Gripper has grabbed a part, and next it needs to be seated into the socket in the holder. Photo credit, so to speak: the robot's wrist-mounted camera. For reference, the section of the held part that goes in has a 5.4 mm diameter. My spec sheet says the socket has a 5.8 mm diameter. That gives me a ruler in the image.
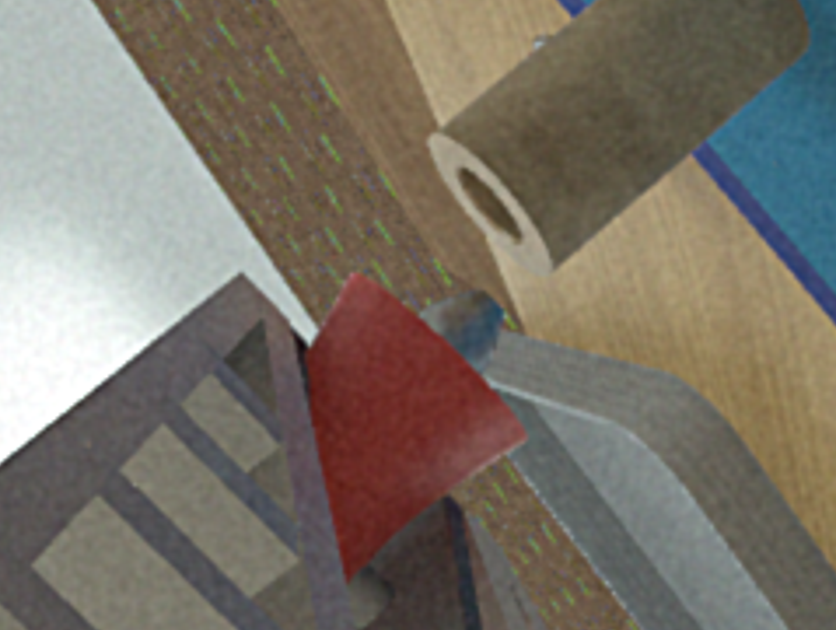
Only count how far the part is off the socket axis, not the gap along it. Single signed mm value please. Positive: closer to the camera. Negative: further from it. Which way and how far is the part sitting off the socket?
-1.6
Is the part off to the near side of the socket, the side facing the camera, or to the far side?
far
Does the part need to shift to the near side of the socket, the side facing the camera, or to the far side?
near
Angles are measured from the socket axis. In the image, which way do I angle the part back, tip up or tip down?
Tip down
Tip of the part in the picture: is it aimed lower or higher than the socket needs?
higher
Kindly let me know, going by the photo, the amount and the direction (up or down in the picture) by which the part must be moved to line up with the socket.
Up, 4.6 mm
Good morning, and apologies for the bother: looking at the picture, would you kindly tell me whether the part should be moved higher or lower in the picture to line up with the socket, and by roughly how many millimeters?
Higher, by 4.6 mm
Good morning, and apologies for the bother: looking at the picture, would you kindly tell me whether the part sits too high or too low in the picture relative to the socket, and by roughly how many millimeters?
Too low, by 4.6 mm
